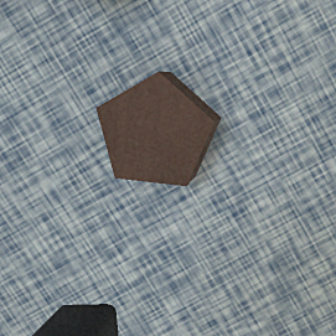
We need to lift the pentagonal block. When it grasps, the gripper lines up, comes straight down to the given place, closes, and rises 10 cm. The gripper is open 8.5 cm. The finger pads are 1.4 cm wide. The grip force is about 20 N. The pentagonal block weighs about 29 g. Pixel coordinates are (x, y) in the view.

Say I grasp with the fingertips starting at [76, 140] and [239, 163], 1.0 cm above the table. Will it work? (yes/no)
yes
